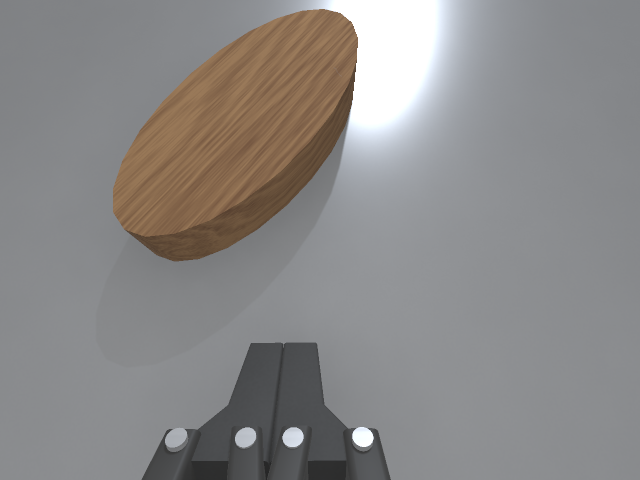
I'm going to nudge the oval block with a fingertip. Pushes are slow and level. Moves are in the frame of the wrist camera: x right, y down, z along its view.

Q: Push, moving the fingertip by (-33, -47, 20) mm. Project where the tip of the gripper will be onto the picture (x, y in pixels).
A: (198, 211)

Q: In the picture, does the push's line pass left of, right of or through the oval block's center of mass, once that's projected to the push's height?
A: Left of it

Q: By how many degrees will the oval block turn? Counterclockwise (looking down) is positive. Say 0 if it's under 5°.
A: -14
